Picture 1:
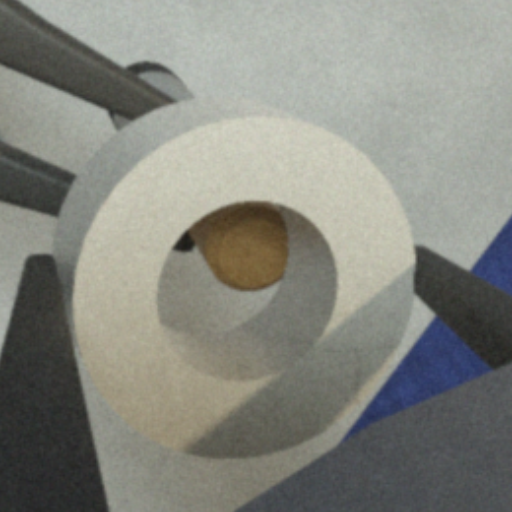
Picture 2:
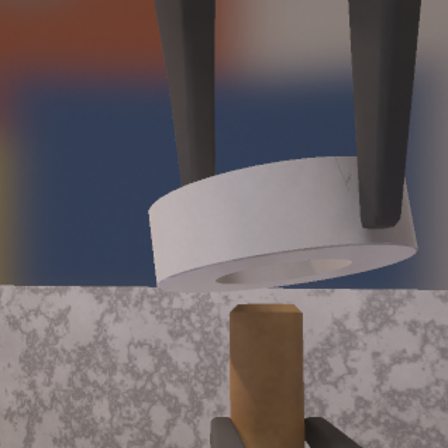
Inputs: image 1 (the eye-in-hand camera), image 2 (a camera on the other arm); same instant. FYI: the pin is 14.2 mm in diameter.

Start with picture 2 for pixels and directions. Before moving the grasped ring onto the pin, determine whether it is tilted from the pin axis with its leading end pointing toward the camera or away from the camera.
Toward
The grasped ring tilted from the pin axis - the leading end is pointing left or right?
Right
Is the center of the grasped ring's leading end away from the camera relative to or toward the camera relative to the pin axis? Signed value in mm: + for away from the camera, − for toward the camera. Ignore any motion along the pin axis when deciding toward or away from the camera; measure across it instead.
-8
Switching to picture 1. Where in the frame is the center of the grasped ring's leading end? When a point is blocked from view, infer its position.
(208, 254)
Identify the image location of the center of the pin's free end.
(254, 253)
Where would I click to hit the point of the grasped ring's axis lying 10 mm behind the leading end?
(235, 280)
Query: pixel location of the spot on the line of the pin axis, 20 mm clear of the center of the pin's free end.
(300, 316)
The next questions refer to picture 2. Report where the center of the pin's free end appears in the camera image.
(265, 304)
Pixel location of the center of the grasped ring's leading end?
(282, 272)
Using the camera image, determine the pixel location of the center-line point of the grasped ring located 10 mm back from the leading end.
(274, 220)
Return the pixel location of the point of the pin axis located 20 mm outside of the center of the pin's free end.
(264, 204)
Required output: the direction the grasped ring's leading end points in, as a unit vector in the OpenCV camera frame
[0.11, 0.98, -0.16]
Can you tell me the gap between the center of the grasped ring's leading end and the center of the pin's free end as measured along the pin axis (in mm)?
6 mm
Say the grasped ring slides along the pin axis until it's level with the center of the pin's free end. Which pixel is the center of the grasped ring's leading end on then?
(282, 303)
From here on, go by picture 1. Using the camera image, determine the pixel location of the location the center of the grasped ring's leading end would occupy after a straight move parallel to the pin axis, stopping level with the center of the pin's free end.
(198, 238)
